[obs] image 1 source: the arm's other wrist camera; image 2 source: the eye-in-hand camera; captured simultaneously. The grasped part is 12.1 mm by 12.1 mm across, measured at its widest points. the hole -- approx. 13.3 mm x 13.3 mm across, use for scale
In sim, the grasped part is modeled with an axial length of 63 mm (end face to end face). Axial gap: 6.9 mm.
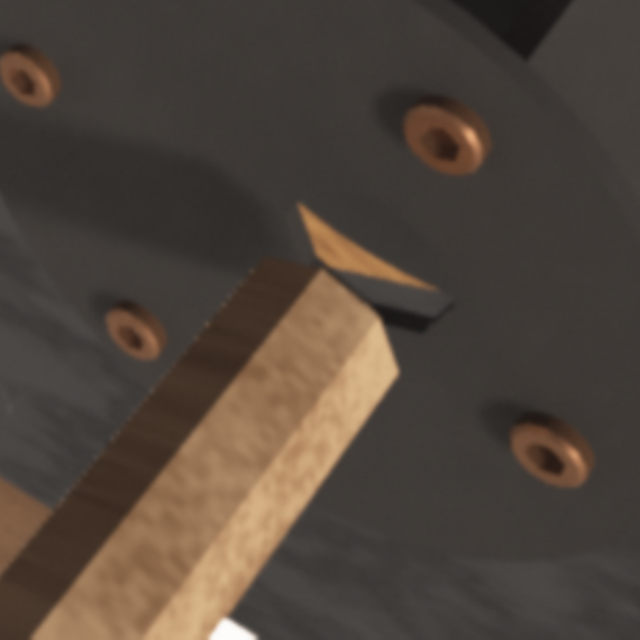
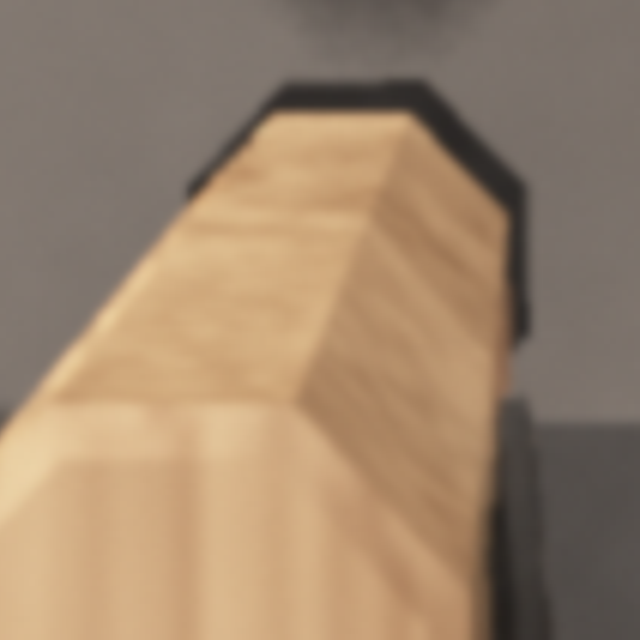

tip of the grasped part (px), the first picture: [322, 319]
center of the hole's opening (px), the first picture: [366, 259]
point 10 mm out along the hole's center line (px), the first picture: [301, 346]
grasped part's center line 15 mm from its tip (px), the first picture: [214, 460]
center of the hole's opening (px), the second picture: [358, 260]
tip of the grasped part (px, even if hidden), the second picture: [345, 286]
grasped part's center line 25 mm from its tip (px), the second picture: [299, 404]
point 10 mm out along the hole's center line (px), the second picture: [342, 298]
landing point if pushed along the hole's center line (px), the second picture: [356, 260]
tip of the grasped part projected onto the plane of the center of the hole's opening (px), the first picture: [367, 260]
